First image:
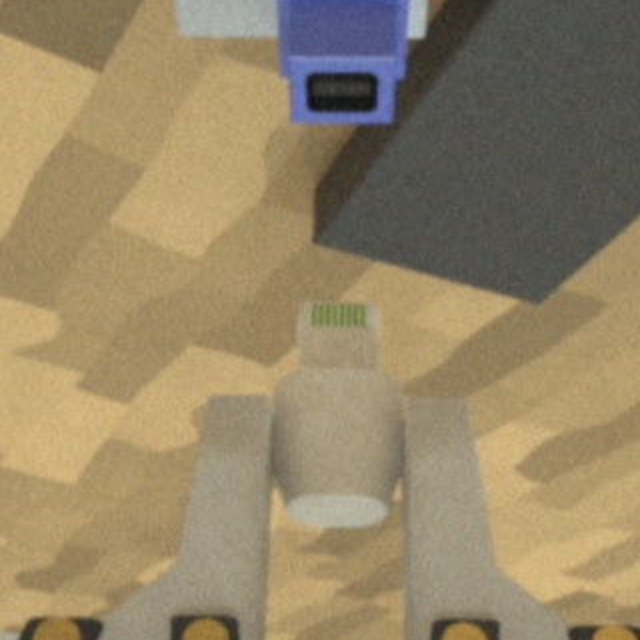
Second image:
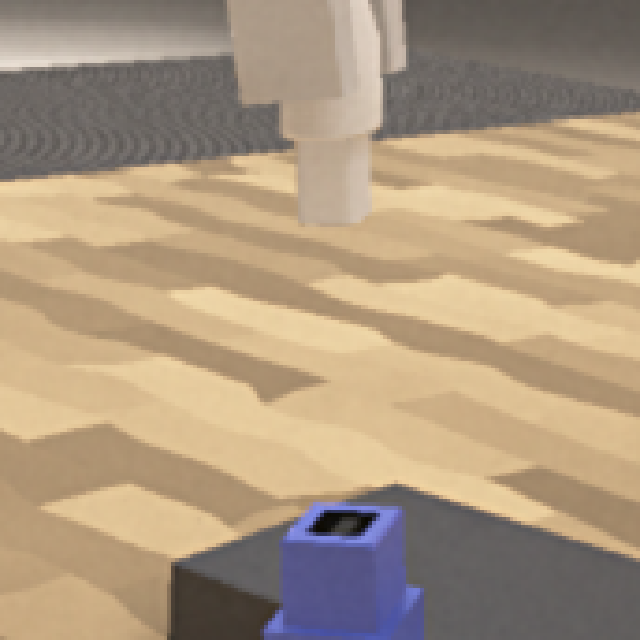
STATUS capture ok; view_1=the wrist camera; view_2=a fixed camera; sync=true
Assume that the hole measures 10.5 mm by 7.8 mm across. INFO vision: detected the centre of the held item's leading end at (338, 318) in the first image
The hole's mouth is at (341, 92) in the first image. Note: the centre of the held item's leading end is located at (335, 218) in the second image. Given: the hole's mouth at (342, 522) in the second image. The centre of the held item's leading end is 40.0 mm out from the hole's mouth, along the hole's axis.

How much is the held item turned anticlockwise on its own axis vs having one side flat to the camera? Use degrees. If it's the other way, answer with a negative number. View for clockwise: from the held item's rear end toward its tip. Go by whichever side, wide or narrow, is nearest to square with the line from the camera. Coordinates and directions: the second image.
-16.0

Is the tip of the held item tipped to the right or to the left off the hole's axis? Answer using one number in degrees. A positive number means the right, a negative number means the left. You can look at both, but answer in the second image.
+0.4

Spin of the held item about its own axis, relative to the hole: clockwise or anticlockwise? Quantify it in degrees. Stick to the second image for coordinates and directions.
0.0 degrees

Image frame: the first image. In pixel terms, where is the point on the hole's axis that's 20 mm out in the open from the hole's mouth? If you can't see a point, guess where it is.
(340, 199)

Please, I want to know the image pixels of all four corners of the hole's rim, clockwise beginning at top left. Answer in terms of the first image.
(305, 71), (379, 72), (377, 113), (305, 112)

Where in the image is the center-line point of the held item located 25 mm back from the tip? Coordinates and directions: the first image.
(336, 489)

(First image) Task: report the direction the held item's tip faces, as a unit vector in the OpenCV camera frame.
[0.02, -0.88, 0.47]

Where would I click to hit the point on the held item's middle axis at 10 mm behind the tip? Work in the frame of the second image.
(332, 139)

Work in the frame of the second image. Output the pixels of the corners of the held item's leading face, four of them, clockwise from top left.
(294, 225), (317, 211), (374, 212), (353, 227)

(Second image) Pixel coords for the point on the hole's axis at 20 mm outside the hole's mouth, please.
(338, 373)

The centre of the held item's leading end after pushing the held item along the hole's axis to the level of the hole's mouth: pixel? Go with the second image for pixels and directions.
(343, 523)

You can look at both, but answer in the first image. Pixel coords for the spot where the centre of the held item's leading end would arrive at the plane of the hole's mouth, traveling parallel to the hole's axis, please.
(341, 93)
